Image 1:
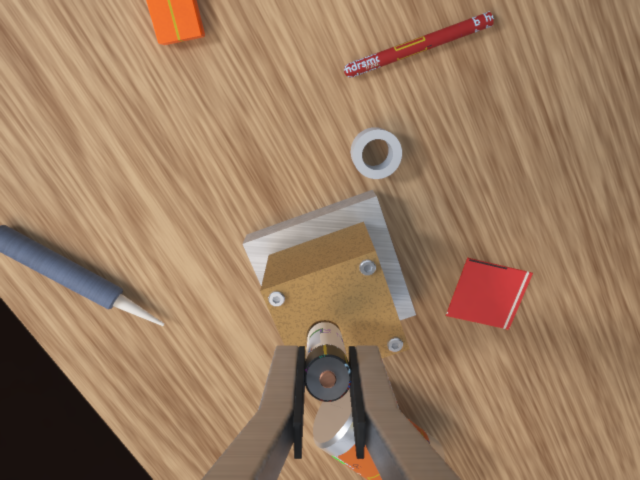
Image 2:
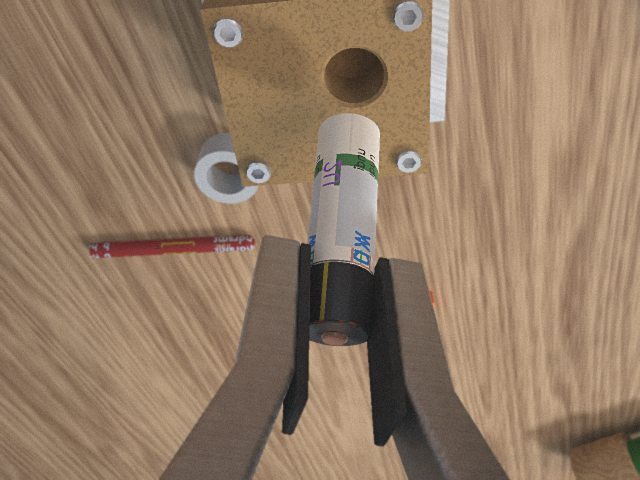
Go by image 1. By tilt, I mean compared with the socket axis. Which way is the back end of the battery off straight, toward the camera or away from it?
Toward the camera, by 19°.
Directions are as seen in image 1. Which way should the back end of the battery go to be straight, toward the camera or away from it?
Away from the camera, by 19°.
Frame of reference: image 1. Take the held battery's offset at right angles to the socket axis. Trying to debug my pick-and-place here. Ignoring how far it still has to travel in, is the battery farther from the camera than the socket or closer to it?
Closer
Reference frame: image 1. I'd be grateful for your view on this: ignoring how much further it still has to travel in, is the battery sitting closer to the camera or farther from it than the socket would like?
closer
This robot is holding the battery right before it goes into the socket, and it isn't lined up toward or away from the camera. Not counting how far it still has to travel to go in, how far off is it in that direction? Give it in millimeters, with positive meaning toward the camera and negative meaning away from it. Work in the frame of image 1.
+7 mm
